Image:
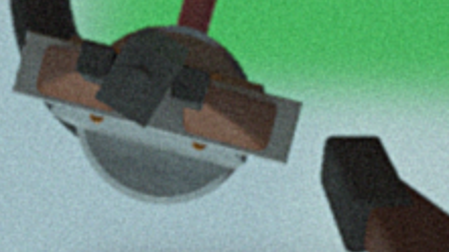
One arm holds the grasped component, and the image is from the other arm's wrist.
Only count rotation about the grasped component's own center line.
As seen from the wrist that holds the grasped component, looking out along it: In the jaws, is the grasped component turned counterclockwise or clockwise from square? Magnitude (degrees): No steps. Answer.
Counterclockwise, 17 degrees
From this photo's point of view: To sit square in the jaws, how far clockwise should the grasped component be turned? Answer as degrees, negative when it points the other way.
-17
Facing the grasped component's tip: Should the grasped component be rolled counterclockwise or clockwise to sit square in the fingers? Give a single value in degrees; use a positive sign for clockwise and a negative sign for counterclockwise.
-17
